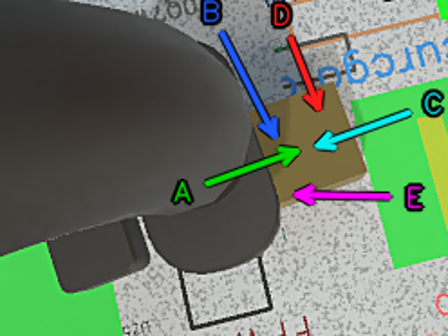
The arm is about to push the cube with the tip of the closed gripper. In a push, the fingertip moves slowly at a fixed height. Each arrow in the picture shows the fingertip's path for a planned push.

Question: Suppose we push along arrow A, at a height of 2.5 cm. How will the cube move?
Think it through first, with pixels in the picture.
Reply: The push goes from (207, 183) to (296, 151).
In the picture, it goes mostly right.
The center of mass is at (304, 147).
The push's line passes through the center of mass.
Pushing right, through the center of mass, slides it with almost no turn.
Answer: It slides along with almost no turn.
